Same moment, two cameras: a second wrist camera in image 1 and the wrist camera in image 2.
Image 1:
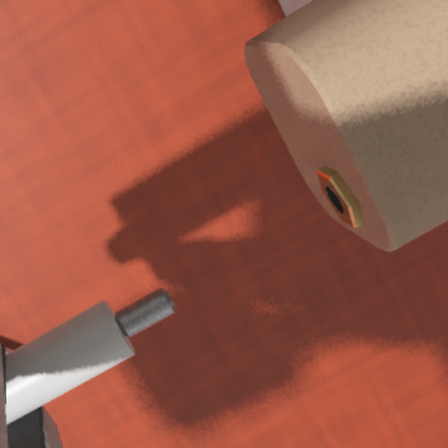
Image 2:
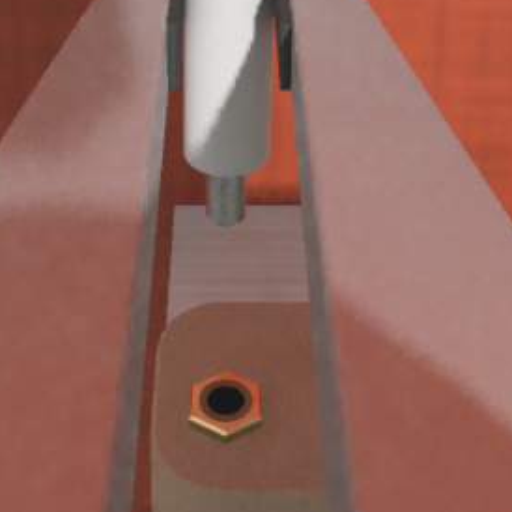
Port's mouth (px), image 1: x=334, y=199
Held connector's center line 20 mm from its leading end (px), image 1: x=78, y=349
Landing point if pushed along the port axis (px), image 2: x=225, y=408
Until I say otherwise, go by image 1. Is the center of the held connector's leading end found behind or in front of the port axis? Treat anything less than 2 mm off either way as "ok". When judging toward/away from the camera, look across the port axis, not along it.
ok
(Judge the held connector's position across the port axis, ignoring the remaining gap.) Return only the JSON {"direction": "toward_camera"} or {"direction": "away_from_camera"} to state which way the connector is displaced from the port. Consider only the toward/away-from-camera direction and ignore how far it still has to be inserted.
{"direction": "toward_camera"}
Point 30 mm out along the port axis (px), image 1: x=188, y=283
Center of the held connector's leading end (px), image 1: x=171, y=298
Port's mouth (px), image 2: x=225, y=400
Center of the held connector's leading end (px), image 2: x=225, y=218
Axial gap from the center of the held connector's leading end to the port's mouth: 34 mm
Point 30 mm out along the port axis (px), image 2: x=226, y=235
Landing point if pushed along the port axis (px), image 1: x=338, y=202
